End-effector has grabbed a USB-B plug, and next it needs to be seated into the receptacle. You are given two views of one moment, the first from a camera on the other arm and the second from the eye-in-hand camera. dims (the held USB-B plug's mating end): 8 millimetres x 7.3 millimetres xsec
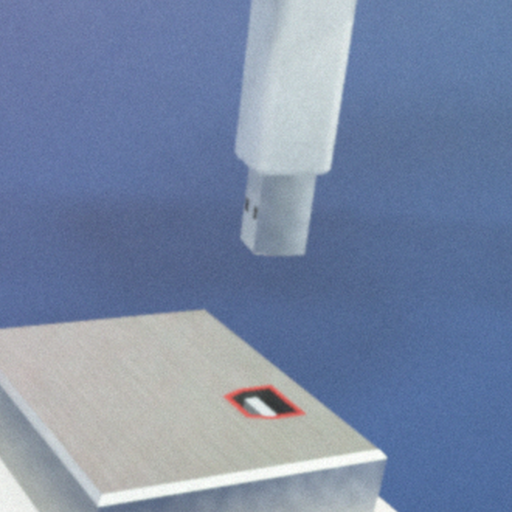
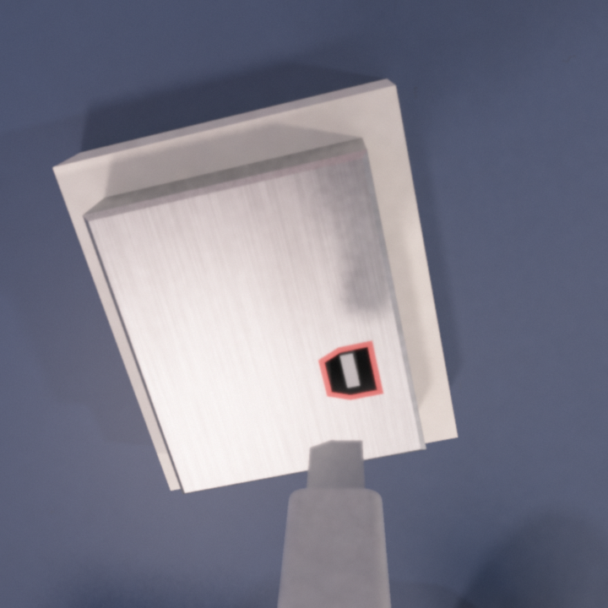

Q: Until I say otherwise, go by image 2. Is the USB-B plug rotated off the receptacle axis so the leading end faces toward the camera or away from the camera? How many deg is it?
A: Toward, 1°
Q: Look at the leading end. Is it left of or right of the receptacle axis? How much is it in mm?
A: Left, 3 mm
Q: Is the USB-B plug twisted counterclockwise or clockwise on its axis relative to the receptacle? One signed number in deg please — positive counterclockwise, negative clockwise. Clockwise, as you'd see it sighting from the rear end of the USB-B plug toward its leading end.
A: -11
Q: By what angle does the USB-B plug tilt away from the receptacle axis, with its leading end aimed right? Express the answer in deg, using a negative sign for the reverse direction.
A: 2
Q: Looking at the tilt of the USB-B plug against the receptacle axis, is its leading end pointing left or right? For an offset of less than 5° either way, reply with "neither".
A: neither
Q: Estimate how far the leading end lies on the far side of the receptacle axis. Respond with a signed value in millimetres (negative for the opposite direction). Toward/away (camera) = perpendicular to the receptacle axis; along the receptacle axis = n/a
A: 1
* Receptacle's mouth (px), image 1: (261, 403)
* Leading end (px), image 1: (270, 246)
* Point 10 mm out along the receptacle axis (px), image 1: (271, 344)
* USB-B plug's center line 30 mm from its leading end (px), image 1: (299, 29)
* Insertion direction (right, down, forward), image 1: [-0.10, 0.87, 0.49]
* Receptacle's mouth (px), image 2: (350, 373)
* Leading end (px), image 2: (336, 463)
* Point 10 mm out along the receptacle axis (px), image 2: (353, 401)
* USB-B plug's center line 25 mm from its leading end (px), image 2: (334, 601)
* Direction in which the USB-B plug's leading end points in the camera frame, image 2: [0.05, -0.38, 0.92]
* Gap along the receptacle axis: 26 mm
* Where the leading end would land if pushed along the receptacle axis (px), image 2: (332, 377)
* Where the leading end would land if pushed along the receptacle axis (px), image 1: (244, 405)
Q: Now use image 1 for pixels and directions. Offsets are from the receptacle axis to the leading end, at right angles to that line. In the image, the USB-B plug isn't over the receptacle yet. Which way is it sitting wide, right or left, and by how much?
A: Left, 3 mm
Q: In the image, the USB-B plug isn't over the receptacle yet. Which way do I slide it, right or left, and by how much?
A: Right, 3 mm
